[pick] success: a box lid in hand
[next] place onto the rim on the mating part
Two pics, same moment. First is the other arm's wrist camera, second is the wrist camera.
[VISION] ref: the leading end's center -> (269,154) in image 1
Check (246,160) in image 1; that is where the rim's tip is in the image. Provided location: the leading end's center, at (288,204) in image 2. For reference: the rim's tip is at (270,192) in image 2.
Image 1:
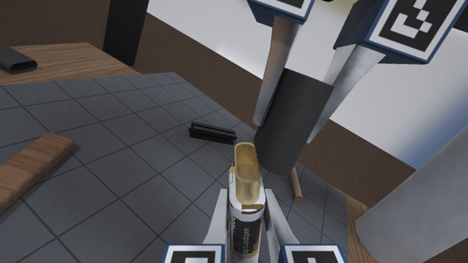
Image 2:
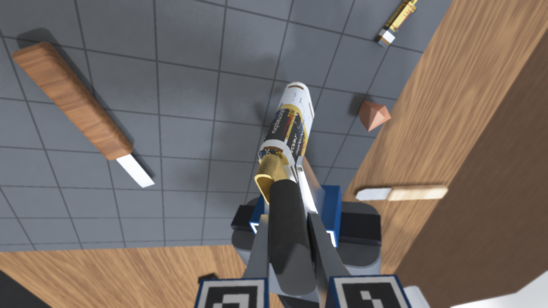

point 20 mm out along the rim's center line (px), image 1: (248,118)
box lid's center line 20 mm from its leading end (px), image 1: (290,108)
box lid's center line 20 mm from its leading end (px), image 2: (291,241)
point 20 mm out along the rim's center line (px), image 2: (258,231)
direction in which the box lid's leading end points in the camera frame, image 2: [-0.01, -0.51, 0.86]
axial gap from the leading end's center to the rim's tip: 4.6 mm
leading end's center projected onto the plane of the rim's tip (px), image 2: (290,196)
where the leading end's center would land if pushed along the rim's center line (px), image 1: (268,163)

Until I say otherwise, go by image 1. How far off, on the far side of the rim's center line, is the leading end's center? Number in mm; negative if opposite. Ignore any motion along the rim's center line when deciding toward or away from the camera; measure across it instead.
-0.6

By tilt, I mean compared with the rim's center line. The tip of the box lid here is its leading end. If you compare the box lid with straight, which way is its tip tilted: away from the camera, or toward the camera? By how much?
Toward the camera, 14 degrees

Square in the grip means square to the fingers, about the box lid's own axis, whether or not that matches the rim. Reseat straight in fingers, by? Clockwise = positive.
+12°
